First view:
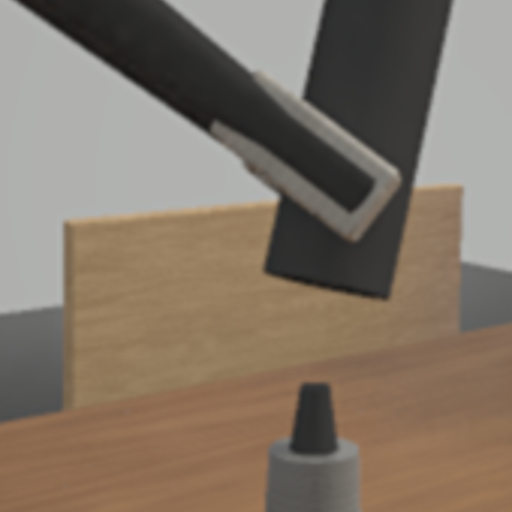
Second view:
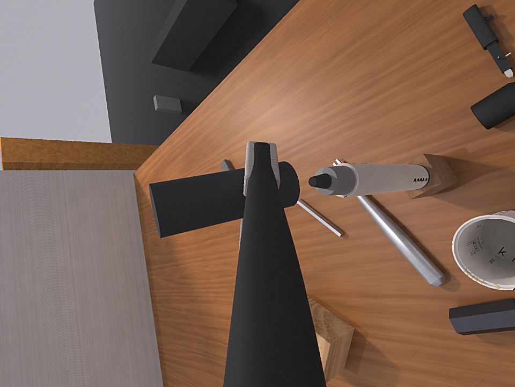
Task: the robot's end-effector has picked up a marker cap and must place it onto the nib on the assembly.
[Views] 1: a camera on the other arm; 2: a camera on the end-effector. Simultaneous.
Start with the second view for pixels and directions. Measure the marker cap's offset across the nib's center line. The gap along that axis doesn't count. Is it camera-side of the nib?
No.
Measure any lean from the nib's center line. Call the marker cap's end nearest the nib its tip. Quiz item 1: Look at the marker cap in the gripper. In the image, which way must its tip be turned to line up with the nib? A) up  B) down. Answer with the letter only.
B
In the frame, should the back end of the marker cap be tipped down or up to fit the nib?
up
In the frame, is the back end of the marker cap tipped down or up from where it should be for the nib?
down
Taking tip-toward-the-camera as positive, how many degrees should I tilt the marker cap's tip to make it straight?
-17 degrees
